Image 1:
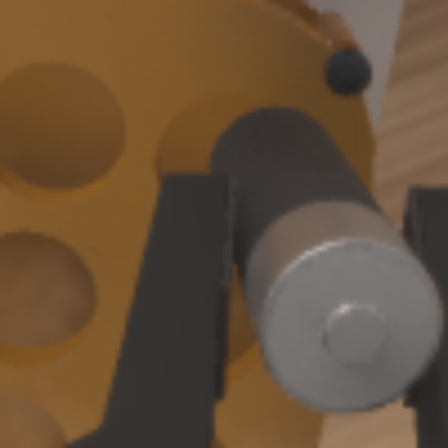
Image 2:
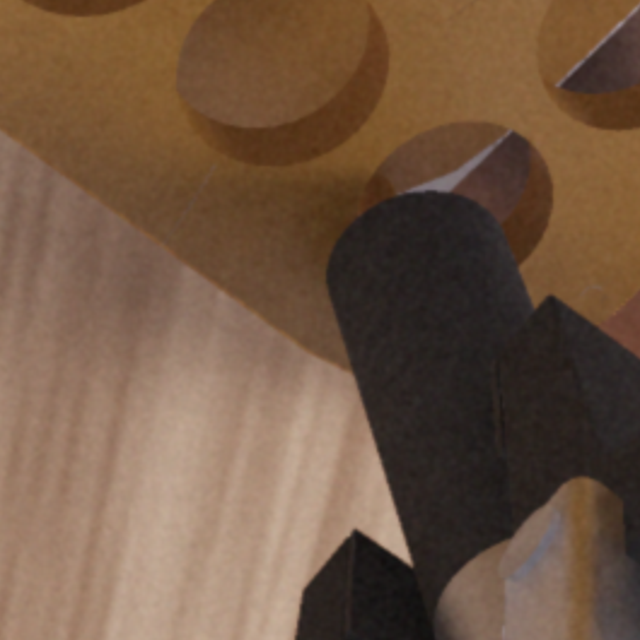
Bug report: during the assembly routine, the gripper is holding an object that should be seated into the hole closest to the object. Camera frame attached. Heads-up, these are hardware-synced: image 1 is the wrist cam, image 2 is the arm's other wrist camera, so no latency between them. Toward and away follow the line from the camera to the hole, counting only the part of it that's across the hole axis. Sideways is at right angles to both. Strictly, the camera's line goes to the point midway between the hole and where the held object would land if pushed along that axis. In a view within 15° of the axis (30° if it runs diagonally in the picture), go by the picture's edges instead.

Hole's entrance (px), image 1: x=227, y=164
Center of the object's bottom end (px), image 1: x=273, y=169
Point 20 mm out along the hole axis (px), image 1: x=228, y=213
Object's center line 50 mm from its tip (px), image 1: x=353, y=330
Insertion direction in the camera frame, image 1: [-0.09, -0.22, 0.97]
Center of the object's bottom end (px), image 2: x=416, y=264
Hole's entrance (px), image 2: x=455, y=212
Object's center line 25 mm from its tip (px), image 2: x=491, y=474
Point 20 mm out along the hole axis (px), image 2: x=534, y=356
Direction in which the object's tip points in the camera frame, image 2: [-0.23, -0.67, 0.71]
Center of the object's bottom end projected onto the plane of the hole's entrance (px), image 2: x=414, y=259
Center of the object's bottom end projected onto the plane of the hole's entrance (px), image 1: x=273, y=168
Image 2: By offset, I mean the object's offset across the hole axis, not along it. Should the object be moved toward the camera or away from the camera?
toward the camera
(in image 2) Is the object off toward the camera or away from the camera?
away from the camera
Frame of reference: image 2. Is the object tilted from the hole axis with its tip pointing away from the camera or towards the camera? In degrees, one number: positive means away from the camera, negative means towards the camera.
-2
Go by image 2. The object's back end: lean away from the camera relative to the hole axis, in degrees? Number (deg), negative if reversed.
+2
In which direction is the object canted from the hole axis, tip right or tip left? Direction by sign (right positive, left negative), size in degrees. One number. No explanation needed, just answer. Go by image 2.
+5
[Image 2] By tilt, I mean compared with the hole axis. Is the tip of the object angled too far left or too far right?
Too far right
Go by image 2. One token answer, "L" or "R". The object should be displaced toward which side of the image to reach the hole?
R
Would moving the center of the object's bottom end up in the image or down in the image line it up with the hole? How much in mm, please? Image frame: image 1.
Up, 0.5 mm
